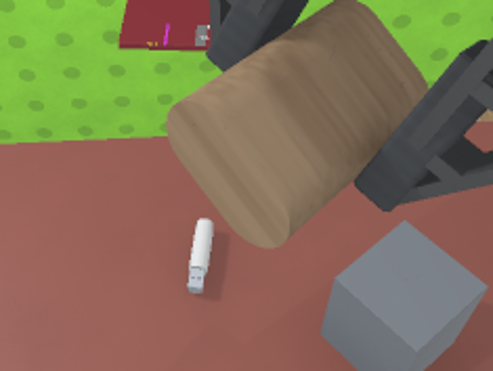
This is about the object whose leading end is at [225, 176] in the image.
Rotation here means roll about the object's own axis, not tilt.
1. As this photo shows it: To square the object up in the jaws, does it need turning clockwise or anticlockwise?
anticlockwise

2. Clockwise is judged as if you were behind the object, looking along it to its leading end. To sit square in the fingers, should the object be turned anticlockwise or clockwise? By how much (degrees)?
16 degrees clockwise

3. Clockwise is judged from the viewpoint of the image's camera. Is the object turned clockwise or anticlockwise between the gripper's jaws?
clockwise

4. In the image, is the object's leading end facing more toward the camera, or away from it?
toward
